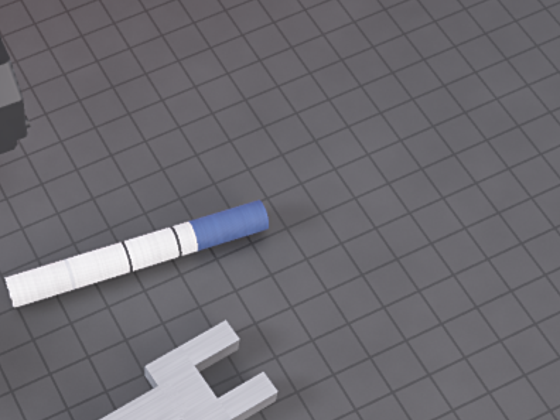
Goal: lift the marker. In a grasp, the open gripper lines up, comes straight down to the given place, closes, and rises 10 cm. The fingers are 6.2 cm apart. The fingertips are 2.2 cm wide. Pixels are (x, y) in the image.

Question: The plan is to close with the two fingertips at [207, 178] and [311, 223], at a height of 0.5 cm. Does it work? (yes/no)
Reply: no
